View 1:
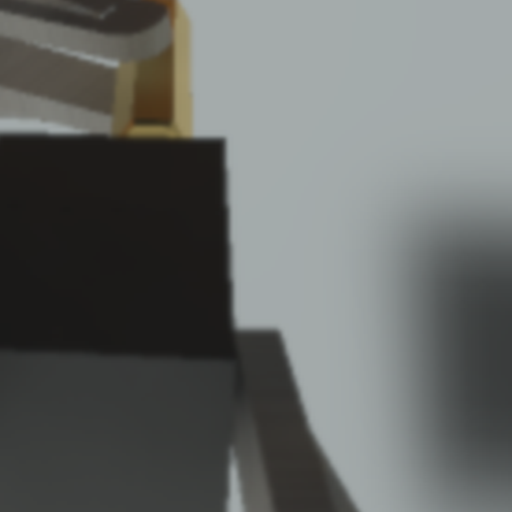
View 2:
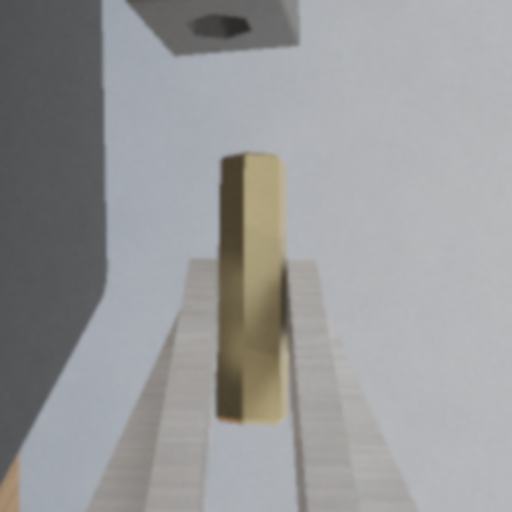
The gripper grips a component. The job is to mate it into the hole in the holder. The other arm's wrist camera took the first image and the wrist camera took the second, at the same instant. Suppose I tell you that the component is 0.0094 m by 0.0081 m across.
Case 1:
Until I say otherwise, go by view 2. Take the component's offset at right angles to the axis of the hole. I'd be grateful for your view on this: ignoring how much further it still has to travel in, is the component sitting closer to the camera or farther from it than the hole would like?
farther

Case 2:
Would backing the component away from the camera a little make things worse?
Yes

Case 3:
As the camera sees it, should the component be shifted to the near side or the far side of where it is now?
the near side

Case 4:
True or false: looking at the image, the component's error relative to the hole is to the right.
True

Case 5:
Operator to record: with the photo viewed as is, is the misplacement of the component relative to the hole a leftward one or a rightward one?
Rightward

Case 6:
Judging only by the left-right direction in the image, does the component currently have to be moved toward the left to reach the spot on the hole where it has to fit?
Yes
